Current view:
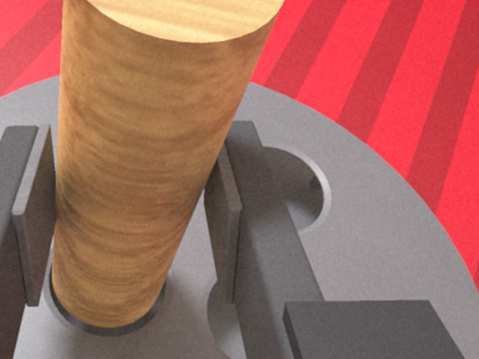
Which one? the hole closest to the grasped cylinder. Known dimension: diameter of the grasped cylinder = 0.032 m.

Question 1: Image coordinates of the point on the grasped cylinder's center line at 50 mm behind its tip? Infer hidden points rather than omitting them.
[129, 177]
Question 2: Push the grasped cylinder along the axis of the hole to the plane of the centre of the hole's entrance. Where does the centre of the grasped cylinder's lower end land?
[106, 275]
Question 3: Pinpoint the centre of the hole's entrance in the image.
[108, 279]
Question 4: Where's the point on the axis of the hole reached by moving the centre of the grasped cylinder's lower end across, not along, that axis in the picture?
[108, 278]
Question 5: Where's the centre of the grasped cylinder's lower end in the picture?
[107, 275]
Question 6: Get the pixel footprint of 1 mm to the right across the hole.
3.4
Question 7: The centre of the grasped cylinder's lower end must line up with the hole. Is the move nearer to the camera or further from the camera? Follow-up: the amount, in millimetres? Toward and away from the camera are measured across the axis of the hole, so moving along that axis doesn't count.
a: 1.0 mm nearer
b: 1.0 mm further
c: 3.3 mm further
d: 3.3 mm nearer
a
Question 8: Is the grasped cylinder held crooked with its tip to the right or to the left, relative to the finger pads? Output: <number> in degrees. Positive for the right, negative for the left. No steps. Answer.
-9
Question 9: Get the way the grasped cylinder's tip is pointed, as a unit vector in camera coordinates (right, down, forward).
[-0.12, 0.51, 0.85]
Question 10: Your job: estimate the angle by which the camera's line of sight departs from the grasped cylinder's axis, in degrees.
26°
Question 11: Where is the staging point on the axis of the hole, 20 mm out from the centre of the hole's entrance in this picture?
[115, 246]
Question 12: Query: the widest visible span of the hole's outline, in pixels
118 px
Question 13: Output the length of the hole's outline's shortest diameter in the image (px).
107 px
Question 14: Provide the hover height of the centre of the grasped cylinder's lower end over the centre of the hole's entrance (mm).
0.2 mm
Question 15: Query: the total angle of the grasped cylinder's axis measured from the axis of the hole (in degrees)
0°
